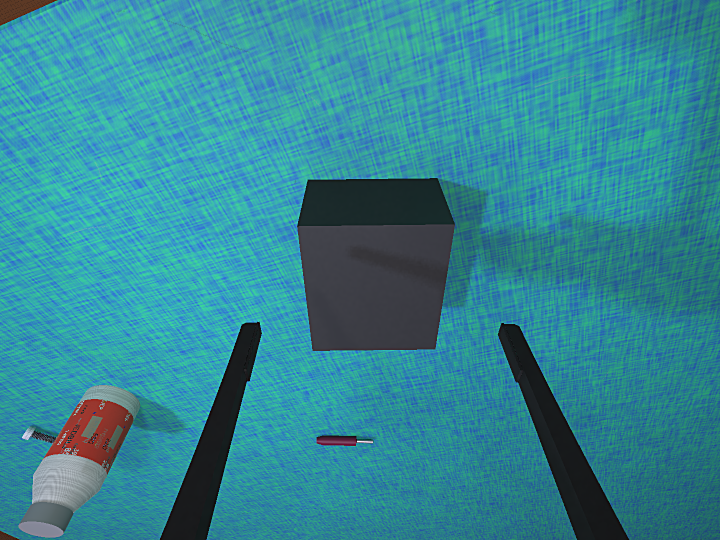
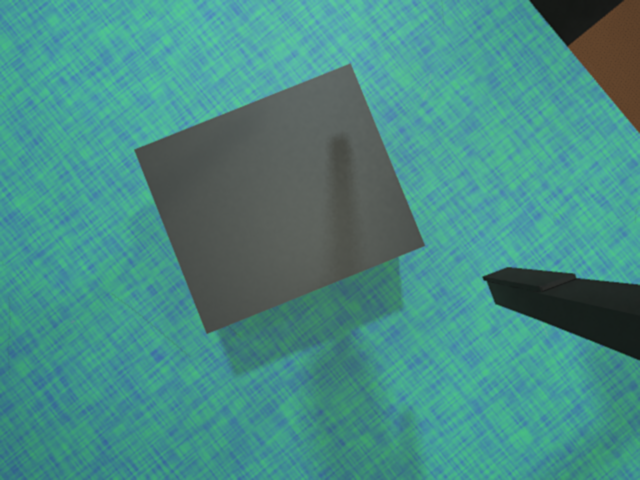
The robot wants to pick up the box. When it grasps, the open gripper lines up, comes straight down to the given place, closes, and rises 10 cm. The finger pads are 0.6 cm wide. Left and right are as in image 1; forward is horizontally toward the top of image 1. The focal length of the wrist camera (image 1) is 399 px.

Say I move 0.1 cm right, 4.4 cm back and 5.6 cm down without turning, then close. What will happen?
The fingers miss it, and close on air.
